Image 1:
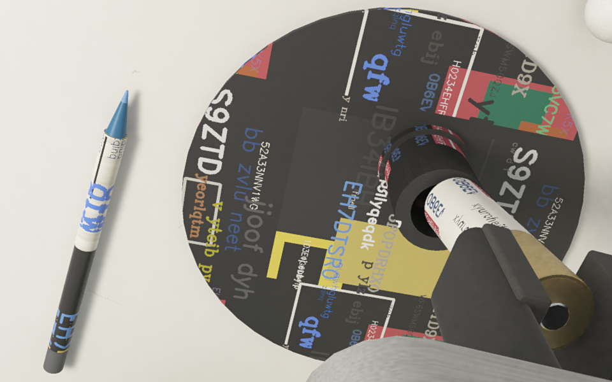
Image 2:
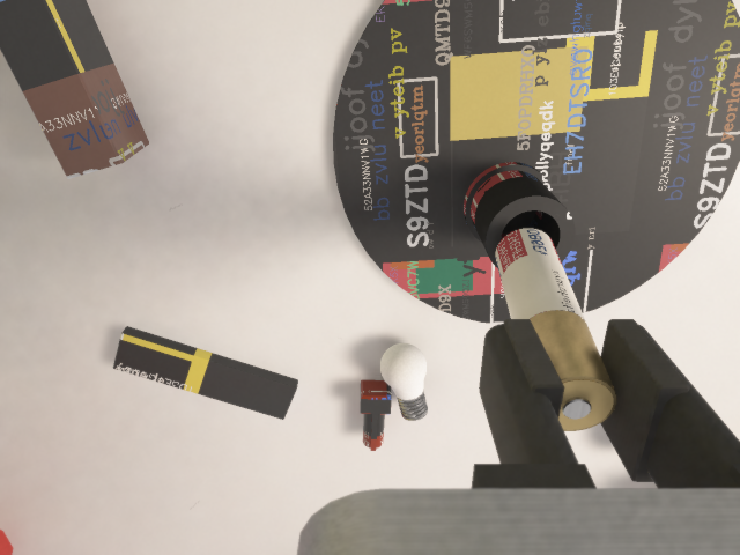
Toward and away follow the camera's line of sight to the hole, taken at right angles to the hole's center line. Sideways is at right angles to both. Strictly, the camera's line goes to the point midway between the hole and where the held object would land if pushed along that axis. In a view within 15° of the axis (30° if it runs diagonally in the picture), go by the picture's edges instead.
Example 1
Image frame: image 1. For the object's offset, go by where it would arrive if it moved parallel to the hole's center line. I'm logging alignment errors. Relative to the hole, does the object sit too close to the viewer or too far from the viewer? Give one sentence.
It sits too close to the viewer.

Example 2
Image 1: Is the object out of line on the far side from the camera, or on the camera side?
On the camera side, 1.4 mm.

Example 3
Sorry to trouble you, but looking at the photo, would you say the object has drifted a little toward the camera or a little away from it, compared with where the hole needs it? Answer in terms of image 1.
toward

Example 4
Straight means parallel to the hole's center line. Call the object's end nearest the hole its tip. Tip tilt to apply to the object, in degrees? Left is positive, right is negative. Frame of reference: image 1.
-8°

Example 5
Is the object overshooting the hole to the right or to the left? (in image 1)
right

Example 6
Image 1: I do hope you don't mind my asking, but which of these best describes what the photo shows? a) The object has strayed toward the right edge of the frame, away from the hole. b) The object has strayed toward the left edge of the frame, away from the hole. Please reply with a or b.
a

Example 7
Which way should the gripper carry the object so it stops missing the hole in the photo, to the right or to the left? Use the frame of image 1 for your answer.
It should carry it to the left.

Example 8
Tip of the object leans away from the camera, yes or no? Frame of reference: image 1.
Yes
